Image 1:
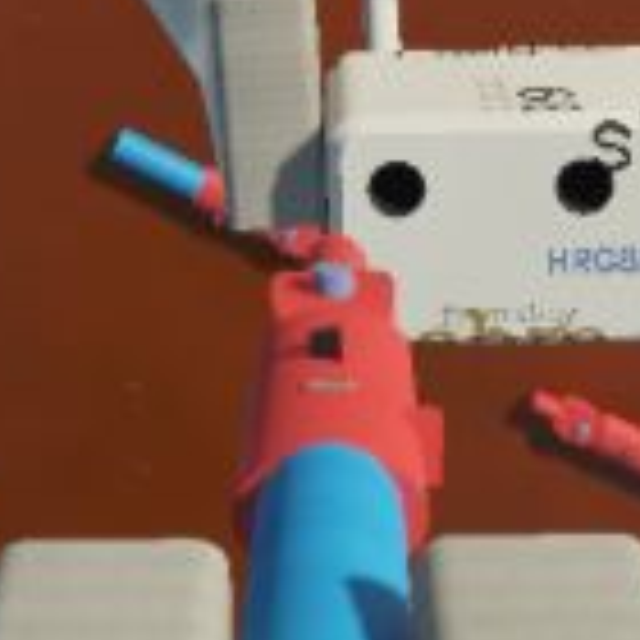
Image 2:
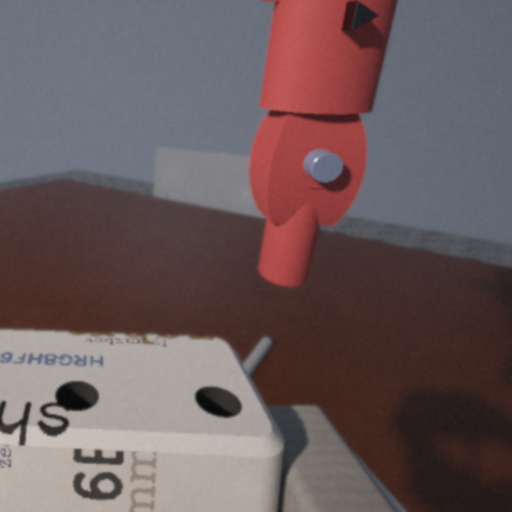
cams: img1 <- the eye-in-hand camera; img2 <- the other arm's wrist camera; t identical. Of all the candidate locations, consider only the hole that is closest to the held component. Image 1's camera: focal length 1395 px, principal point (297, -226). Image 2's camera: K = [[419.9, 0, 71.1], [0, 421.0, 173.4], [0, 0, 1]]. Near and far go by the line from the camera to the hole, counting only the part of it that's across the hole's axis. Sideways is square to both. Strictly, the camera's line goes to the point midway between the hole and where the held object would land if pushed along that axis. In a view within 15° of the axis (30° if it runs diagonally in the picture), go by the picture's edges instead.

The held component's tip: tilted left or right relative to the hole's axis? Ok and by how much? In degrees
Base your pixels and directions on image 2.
left, 4°

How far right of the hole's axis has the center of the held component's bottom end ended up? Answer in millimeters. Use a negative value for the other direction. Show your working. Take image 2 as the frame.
Tip at (282, 274), hole at (217, 401)
Gap along the axis ≈ 18.6 mm
Pushed straight in, it lands at (269, 410)
Its miss has a component of 53.6 px right
Scale that way ≈ 8.48 px/mm
Offset = 53.6 / 8.48 = 6.3 mm
Answer: 6.3

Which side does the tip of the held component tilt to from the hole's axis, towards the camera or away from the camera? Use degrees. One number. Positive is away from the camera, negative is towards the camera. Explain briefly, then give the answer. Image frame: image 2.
If it were straight, the held component would be seen about 69° from end-on
It's seen about 62° from end-on
Its back end leans 69 - 62 = 7° towards the camera, so its tip points away from the camera
Answer: 7

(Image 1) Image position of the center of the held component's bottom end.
(335, 265)

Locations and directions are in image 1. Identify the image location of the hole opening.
(396, 189)

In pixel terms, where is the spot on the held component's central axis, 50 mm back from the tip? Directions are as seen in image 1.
(328, 584)

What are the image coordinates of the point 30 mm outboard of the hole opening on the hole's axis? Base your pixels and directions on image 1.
(416, 347)

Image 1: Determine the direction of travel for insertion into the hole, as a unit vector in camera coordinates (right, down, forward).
[0.02, -0.12, 0.99]

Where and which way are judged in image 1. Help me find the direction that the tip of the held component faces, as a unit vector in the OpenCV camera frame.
[0.04, 0.02, 1.00]

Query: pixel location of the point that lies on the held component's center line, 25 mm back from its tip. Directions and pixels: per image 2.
(322, 63)

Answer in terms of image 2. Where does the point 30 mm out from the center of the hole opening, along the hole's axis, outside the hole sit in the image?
(233, 180)

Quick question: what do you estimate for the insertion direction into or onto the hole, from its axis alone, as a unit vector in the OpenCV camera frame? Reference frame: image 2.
[0.00, 0.99, 0.17]

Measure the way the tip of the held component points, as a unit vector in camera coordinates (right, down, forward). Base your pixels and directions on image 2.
[-0.01, 0.95, 0.31]

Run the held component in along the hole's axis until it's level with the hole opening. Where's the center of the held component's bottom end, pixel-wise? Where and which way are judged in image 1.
(334, 178)
